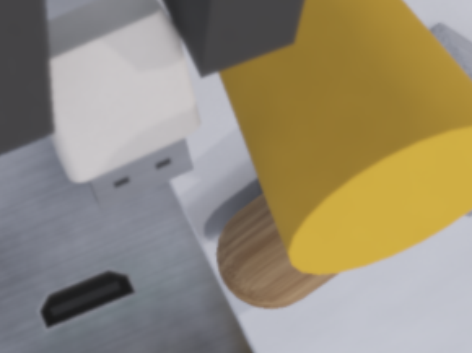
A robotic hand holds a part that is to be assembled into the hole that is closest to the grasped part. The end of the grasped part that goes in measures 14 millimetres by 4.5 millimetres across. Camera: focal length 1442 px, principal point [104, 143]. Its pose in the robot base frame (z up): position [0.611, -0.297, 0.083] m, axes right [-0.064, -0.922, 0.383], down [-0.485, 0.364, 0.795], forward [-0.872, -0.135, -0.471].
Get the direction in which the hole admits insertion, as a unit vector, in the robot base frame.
[-1.00, 0.00, 0.00]

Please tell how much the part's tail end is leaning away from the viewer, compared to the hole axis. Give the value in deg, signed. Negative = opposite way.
10

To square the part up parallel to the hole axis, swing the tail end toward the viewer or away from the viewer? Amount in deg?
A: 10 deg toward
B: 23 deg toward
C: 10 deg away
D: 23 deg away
A

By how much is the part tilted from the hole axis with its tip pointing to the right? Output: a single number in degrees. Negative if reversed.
7

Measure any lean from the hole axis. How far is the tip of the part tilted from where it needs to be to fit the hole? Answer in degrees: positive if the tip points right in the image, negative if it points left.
+7°

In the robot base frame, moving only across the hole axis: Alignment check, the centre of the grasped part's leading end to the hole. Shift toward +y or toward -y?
+y

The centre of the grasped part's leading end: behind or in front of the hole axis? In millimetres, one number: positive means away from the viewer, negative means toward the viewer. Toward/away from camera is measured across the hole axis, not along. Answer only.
4

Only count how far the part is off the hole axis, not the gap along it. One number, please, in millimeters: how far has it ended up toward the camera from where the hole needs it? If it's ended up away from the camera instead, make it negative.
-4 mm

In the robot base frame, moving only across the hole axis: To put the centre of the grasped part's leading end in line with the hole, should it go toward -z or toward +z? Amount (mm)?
+z, 1 mm

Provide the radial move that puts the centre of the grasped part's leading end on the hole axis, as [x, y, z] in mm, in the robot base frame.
[0.0, 11.2, 0.7]

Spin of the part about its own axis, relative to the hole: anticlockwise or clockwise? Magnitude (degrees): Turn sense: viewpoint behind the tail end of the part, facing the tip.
0 deg

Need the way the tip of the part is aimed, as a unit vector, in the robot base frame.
[-0.98, -0.07, 0.19]
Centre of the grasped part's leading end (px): [142, 179]
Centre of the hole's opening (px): [85, 296]
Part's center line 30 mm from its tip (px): [96, 36]
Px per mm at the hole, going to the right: 6.5
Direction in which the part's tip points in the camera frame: [0.20, 0.60, 0.77]
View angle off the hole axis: 23 deg
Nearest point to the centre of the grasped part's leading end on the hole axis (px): [68, 213]
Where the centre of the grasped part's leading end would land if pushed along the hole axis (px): [149, 265]
